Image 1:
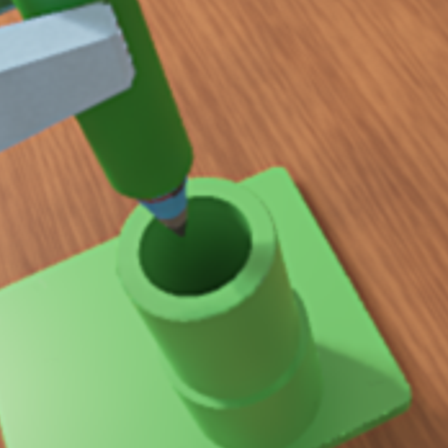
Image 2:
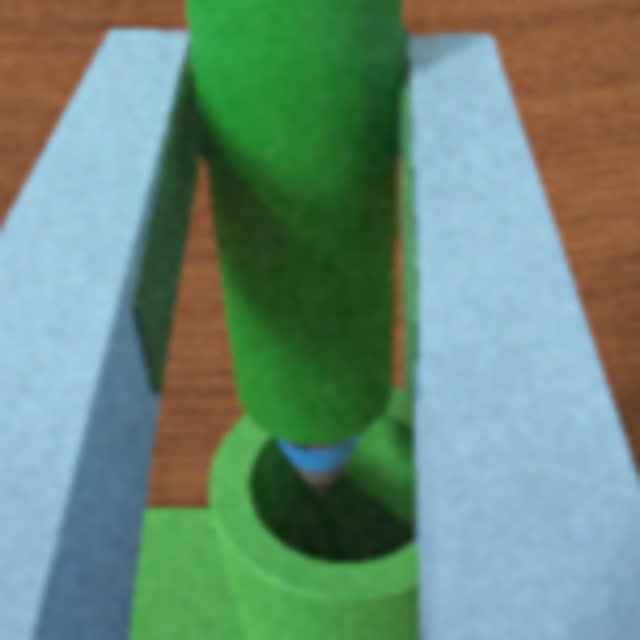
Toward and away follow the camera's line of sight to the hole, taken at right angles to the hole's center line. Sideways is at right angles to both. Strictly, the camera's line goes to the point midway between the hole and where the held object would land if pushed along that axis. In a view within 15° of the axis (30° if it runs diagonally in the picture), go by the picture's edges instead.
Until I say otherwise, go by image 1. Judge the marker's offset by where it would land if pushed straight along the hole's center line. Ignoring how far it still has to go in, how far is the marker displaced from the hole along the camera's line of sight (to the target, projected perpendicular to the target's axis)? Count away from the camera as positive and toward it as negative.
+2.7 mm
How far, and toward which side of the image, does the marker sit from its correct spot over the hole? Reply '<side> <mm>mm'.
left 1.5mm
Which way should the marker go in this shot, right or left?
It should go right.
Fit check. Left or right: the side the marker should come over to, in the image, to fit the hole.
Right
